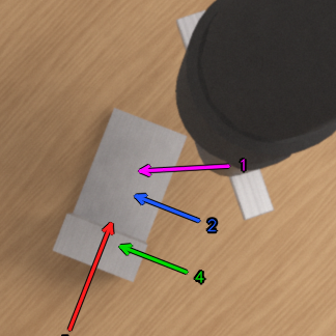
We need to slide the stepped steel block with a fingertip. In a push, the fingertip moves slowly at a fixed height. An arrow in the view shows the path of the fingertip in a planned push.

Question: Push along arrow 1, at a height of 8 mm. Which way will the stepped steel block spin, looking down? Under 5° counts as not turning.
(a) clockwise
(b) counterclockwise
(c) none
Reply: b
